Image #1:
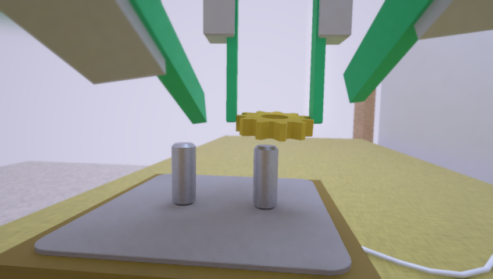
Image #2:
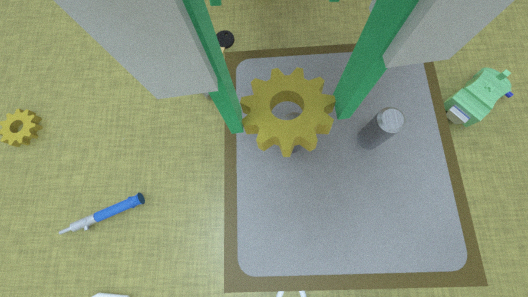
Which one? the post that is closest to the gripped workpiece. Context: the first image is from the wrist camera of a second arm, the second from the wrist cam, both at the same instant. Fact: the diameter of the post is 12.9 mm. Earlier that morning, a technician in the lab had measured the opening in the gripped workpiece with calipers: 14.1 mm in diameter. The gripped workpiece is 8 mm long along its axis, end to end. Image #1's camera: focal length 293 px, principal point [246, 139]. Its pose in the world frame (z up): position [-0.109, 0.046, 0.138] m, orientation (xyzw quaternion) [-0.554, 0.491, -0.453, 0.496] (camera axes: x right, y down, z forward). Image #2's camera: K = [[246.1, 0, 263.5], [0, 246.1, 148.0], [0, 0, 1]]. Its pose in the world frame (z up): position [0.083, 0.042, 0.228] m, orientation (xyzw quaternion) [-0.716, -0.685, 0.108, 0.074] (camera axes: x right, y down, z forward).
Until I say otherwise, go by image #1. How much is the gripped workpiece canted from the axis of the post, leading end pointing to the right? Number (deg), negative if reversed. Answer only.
-2
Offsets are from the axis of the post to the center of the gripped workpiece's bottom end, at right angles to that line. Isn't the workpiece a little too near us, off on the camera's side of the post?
Yes
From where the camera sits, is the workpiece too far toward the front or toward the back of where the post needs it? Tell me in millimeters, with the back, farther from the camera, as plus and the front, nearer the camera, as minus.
-1.6 mm
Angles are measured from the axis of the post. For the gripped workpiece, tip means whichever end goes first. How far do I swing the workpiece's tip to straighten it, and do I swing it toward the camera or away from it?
8°, toward the camera
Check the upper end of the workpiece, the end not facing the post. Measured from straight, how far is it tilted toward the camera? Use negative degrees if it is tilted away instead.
8°
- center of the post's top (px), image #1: [266, 145]
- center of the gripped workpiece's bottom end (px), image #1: [273, 132]
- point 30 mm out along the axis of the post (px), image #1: [267, 87]
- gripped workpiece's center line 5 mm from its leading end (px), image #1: [274, 122]
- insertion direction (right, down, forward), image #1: [-0.01, 1.00, 0.10]
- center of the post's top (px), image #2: [294, 123]
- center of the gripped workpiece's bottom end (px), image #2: [286, 115]
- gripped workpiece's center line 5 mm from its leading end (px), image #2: [286, 109]
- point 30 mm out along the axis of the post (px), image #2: [300, 93]
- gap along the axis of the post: 7.2 mm
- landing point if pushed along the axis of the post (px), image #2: [286, 121]
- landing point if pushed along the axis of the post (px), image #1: [273, 146]
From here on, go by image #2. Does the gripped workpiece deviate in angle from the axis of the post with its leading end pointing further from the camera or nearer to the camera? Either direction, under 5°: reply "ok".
nearer
